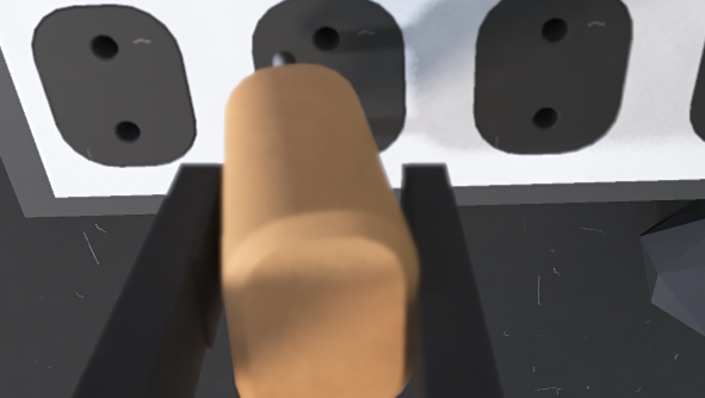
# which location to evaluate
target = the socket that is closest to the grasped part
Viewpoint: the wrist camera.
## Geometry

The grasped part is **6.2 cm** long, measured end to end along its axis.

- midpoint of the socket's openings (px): (330, 84)
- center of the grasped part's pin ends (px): (287, 108)
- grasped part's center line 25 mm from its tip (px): (299, 176)
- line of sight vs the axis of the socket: 28.1°
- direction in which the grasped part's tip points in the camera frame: [-0.17, -0.49, 0.85]
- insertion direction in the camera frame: [0.02, -0.55, 0.83]
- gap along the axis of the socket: 7.2 mm
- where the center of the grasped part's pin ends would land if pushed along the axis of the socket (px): (291, 90)

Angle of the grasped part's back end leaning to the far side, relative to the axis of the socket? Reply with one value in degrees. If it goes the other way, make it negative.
-5.9

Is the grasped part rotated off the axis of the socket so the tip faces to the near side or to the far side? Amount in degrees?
far side, 5.9°

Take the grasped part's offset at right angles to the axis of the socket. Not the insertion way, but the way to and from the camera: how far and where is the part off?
2.9 mm too far from the camera

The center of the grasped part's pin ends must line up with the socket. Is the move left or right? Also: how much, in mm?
right, 7.4 mm

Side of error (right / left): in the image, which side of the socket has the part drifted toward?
Left

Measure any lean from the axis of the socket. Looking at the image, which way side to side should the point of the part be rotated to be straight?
Right

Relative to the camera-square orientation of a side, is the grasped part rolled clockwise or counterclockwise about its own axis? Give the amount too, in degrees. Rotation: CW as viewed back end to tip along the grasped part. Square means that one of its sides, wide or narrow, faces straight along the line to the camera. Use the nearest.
clockwise, 5.2°

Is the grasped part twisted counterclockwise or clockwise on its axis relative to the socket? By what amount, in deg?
clockwise, 2.8°
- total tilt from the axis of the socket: 11.6°
